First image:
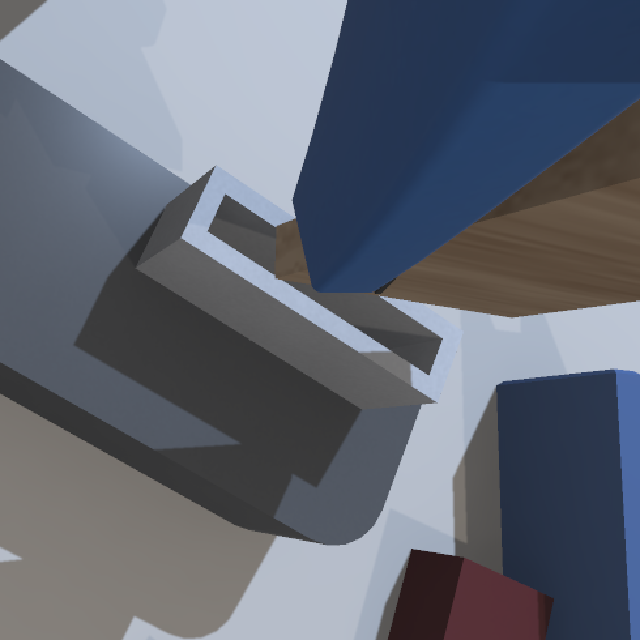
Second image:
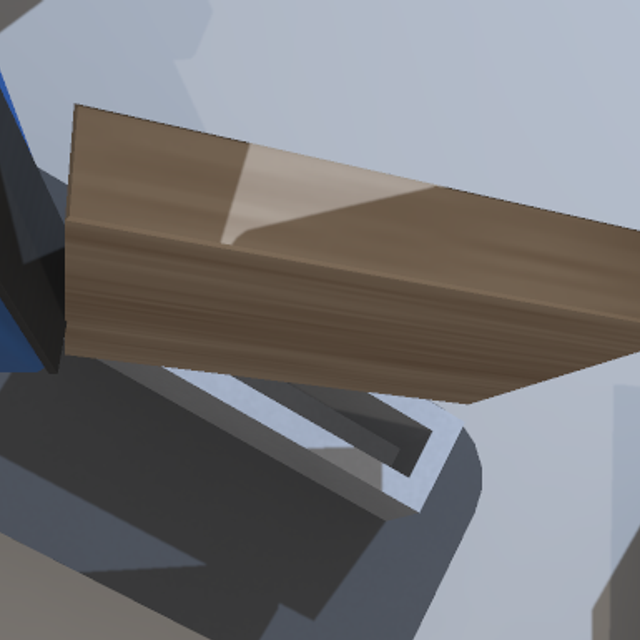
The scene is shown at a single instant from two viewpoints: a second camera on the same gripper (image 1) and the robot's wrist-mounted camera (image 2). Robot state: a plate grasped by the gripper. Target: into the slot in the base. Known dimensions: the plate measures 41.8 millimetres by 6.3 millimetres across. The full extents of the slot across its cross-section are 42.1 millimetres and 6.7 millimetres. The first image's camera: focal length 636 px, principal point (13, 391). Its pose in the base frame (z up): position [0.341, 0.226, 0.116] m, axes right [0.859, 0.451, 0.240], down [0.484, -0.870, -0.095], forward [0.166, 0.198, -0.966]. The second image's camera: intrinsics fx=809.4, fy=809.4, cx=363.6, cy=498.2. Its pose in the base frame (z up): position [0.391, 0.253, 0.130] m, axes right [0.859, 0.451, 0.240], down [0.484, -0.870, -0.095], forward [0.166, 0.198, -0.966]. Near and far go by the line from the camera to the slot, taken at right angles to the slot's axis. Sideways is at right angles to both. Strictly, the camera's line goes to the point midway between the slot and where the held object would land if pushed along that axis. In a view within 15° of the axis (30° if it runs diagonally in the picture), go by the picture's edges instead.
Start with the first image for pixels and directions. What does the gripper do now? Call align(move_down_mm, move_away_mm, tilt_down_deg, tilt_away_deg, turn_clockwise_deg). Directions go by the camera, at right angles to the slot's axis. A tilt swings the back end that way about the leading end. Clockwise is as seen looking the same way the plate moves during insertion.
align(-1.8, 0.5, -5, -5, 25)
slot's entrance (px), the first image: (330, 287)
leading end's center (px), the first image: (402, 276)
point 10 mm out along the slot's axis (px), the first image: (384, 268)
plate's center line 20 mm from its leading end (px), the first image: (586, 234)
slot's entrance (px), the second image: (268, 365)
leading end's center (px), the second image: (285, 351)
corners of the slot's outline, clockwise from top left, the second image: (119, 246), (433, 430), (409, 478), (89, 294)
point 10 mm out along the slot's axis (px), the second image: (280, 341)
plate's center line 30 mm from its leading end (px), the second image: (400, 259)
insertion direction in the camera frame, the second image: [-0.24, 0.10, 0.97]
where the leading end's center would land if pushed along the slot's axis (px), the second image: (269, 380)
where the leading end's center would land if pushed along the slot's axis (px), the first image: (331, 299)
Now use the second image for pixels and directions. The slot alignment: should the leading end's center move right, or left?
left
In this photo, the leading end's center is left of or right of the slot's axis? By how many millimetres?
right, 0.9 mm
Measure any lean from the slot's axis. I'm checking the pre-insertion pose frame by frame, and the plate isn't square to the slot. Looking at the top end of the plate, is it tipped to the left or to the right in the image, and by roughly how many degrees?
To the right, about 7°
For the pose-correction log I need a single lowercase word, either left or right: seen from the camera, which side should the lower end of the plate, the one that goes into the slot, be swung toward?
right
